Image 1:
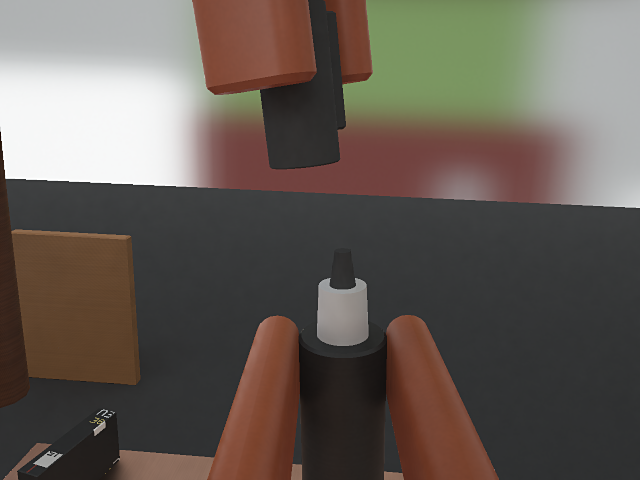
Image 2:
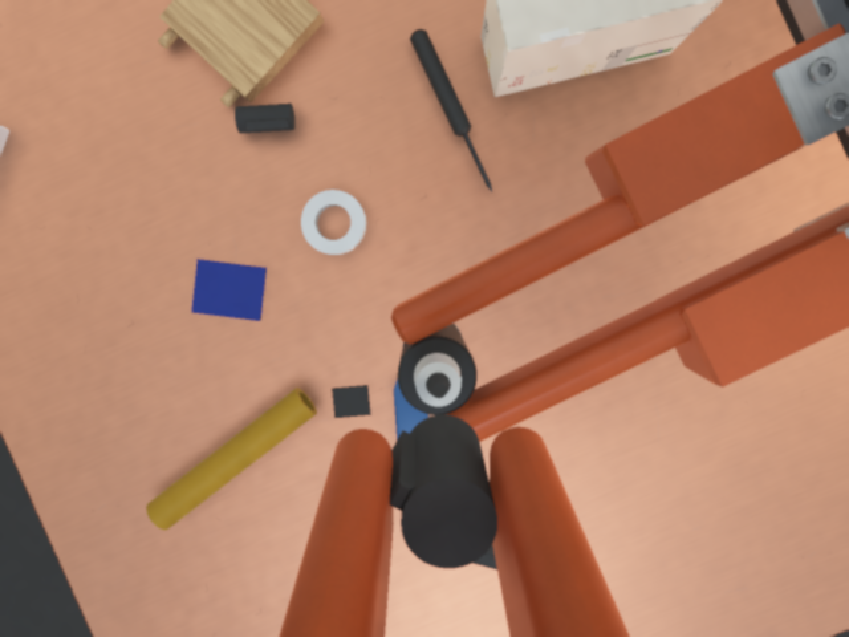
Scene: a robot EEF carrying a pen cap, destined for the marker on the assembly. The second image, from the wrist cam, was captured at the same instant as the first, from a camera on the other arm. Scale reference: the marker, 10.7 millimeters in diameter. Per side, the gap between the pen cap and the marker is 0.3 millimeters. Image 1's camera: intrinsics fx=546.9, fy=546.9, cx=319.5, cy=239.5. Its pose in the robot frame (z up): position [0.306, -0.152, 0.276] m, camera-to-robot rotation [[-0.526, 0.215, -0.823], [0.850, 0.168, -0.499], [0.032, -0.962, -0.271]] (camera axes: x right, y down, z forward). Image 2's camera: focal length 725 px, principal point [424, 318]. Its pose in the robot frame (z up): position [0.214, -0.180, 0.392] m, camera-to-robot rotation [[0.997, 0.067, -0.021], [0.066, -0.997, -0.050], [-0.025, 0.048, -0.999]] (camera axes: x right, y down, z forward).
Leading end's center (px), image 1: [305, 164]
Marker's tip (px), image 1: [342, 250]
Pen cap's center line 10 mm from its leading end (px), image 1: [299, 111]
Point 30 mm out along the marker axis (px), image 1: [342, 92]
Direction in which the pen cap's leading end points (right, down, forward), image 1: [0.10, 0.97, 0.24]
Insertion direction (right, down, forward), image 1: [0.01, 0.96, 0.28]
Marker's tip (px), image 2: [439, 390]
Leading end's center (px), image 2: [442, 450]
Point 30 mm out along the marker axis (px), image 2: [443, 424]
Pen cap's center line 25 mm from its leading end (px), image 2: [448, 512]
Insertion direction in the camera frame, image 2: [0.00, -0.08, 1.00]
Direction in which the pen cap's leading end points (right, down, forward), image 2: [-0.01, -0.18, 0.98]
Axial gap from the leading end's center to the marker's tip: 0.017 m
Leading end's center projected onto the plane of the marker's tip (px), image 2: [440, 429]
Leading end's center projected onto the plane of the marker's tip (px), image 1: [306, 245]

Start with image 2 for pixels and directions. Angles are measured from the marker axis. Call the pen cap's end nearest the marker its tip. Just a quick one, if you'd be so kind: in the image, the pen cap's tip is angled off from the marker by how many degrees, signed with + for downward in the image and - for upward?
-6°

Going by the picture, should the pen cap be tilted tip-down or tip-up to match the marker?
tip-down

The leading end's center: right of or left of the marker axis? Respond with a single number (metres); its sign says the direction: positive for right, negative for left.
0.000

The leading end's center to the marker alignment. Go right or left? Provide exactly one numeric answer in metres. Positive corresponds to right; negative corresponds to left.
0.000

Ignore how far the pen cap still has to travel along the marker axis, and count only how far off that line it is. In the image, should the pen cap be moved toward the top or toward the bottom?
Top
